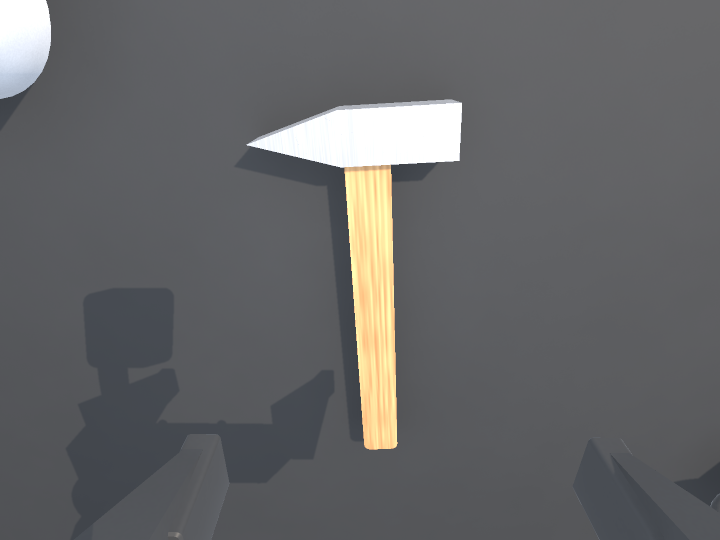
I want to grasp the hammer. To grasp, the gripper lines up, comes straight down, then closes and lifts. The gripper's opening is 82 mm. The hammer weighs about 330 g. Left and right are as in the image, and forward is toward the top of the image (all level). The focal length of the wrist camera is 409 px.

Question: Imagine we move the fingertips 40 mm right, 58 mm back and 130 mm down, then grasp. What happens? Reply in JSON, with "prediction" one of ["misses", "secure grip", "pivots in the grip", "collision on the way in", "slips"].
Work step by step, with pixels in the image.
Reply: Open fingertips: [376, 339] and [518, 340]
Their height above the table: 5 mm
Way in: a finger hits the hammer at [365, 364].
Answer: {"prediction": "collision on the way in"}

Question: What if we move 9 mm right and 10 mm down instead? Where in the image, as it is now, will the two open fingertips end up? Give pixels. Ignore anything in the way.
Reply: [271, 427] and [593, 430]

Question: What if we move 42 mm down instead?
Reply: [264, 349] and [517, 351]

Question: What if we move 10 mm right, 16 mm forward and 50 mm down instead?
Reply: [294, 294] and [548, 296]

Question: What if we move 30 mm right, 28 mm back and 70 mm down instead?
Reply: [358, 364] and [556, 365]

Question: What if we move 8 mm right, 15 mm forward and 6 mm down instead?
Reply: [260, 392] and [618, 395]

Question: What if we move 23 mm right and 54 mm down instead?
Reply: [336, 328] and [570, 330]
